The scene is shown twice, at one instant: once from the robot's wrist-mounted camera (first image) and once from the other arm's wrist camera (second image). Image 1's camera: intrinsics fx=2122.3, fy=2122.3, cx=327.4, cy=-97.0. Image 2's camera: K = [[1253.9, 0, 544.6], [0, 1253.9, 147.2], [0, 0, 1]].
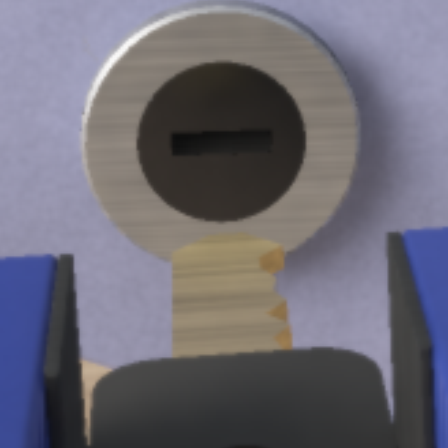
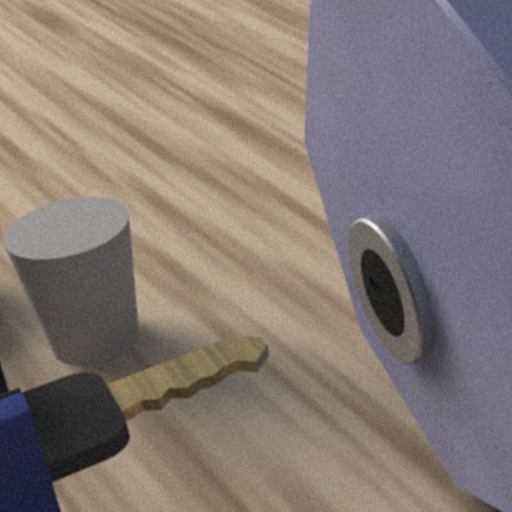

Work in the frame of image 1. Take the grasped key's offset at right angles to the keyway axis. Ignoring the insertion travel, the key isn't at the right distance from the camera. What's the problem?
It's too far from the camera.
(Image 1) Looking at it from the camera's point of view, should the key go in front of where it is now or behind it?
front
